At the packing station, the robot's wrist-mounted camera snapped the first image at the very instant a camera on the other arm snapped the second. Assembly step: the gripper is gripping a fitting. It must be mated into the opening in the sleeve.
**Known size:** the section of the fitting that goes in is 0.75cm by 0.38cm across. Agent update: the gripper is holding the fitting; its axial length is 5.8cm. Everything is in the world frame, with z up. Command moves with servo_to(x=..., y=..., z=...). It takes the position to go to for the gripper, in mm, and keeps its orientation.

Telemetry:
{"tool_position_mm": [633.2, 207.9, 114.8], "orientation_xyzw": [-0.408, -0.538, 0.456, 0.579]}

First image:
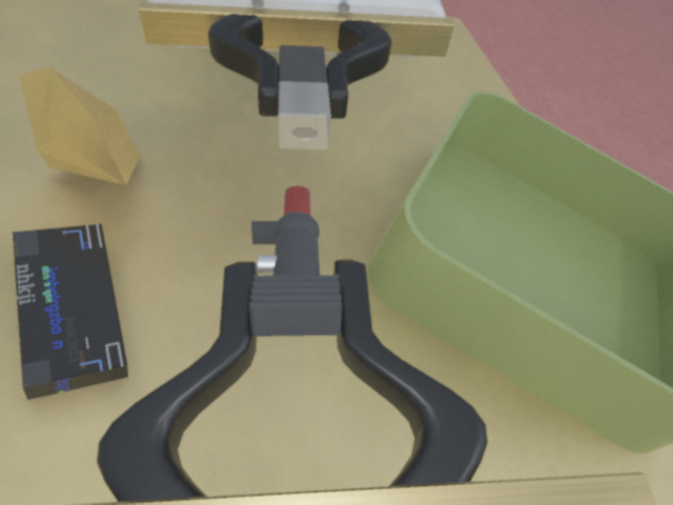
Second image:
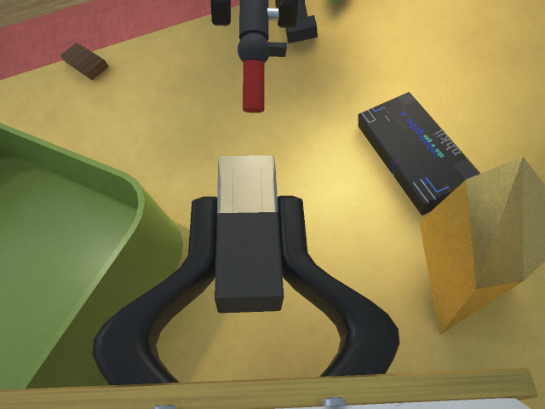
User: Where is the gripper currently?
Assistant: [633.2, 207.9, 114.8]
